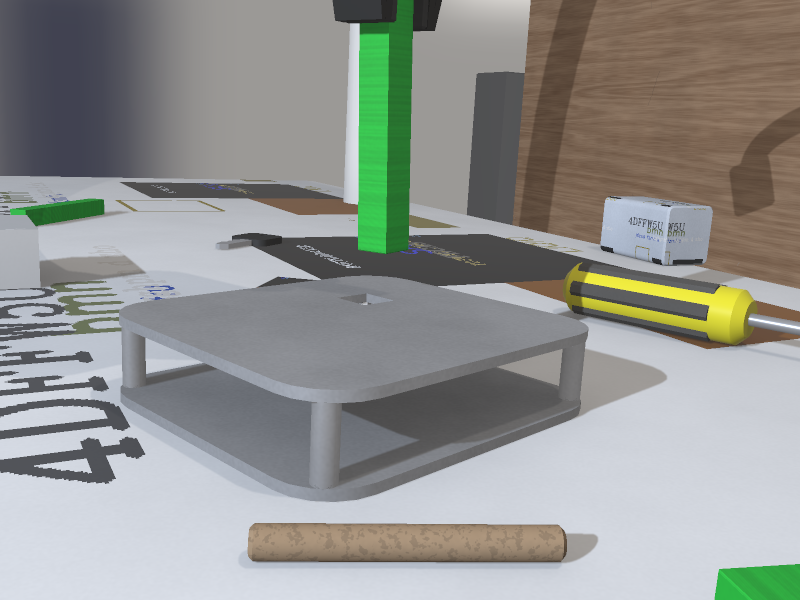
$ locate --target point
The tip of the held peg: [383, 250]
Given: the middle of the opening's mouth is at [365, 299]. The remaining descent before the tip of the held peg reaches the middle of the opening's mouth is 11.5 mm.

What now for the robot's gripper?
Tilt the held peg's top 2.0 degrees to the right, pivoting on its bottom. Turn it 6.7 degrees clockwise, as seen from its top. Shift the held peg 0.0038 m to the left and 0.0057 m nearer to the camera. Then guide it straight in.
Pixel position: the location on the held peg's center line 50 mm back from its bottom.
[386, 41]
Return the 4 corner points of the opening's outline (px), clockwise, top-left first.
[337, 297], [366, 293], [393, 300], [364, 305]
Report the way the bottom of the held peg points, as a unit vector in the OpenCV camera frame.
[-0.02, 0.98, 0.22]
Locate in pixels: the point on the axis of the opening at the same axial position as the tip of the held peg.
[367, 253]
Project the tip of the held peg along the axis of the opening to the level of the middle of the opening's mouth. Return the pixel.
[381, 295]
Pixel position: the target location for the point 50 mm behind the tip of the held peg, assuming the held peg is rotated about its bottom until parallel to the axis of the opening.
[393, 42]
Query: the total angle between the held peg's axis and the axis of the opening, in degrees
2.0 degrees
